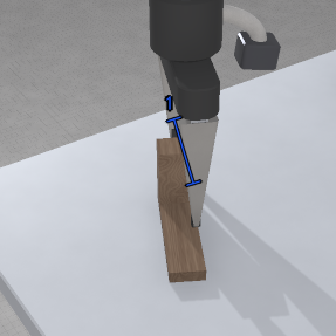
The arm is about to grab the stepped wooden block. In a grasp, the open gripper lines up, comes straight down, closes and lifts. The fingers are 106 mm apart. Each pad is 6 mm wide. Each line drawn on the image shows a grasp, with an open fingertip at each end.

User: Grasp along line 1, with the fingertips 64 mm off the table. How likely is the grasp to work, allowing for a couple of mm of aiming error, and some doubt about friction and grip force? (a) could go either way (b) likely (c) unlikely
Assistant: b
